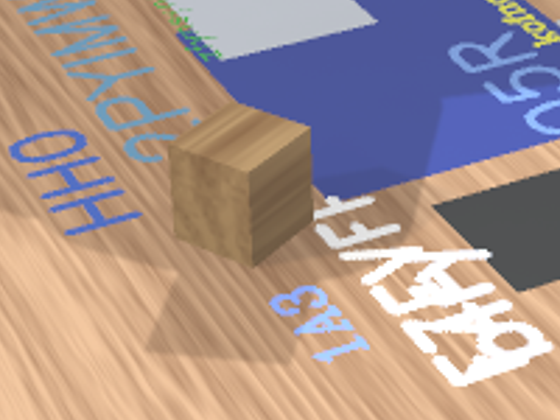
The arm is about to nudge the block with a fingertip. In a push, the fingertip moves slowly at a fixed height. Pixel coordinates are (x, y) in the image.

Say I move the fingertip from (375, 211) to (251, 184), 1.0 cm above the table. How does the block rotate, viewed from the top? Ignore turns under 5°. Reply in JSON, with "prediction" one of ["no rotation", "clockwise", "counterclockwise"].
{"prediction": "counterclockwise"}
